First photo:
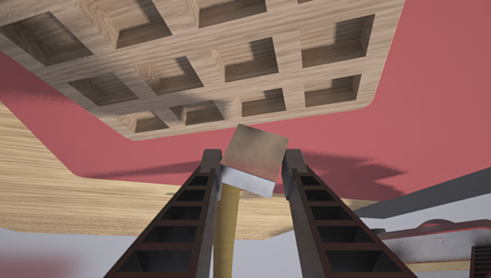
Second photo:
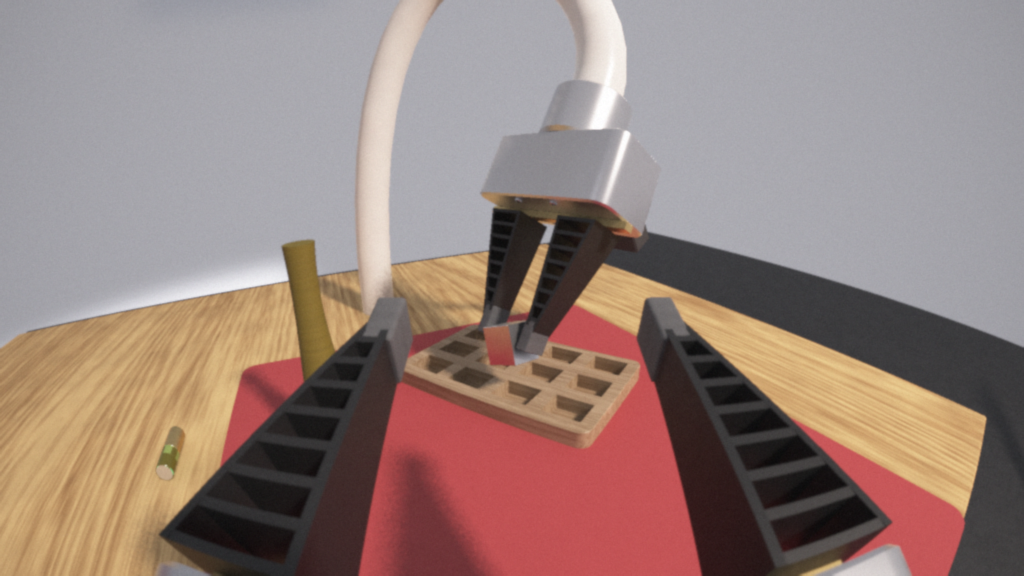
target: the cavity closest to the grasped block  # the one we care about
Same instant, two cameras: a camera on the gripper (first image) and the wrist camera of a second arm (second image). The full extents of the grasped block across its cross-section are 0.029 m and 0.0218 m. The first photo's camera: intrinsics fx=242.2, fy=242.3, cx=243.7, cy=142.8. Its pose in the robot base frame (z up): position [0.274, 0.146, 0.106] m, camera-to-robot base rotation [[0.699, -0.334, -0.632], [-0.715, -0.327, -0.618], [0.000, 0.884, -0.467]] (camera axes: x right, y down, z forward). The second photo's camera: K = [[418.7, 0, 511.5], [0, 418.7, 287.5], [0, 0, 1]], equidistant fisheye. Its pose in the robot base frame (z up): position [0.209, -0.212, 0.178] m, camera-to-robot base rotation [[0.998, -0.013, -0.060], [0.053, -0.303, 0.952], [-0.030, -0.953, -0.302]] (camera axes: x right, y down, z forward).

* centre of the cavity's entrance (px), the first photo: (260, 103)
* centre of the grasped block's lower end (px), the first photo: (262, 141)
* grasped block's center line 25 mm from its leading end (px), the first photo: (248, 177)
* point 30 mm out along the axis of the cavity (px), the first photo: (261, 146)
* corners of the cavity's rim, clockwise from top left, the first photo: (231, 96), (282, 87), (286, 110), (241, 117)
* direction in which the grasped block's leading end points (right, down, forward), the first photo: [0.34, -0.78, 0.53]
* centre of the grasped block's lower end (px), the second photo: (514, 362)
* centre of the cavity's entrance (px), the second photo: (516, 391)
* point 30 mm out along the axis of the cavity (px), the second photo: (515, 356)
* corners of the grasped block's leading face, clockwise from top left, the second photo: (490, 365), (513, 358), (539, 358), (515, 365)
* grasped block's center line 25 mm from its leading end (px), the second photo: (508, 327)
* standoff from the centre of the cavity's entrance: 26.0 mm
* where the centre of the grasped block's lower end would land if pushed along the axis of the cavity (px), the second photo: (515, 393)
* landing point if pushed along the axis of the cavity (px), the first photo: (260, 105)
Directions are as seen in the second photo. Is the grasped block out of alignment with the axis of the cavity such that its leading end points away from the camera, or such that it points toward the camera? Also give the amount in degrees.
toward, 19°
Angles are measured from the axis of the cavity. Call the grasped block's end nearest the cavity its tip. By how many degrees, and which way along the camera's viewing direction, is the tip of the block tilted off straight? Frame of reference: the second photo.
19° toward the camera
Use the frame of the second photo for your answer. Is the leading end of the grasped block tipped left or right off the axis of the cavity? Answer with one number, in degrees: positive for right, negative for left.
+8
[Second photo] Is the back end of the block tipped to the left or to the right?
left
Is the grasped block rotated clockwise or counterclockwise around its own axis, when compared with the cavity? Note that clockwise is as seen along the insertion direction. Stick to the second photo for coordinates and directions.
clockwise
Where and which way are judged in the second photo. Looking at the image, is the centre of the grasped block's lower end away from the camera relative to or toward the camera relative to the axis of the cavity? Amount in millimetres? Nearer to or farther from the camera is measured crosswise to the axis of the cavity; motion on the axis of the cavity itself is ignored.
toward, 1.4 mm
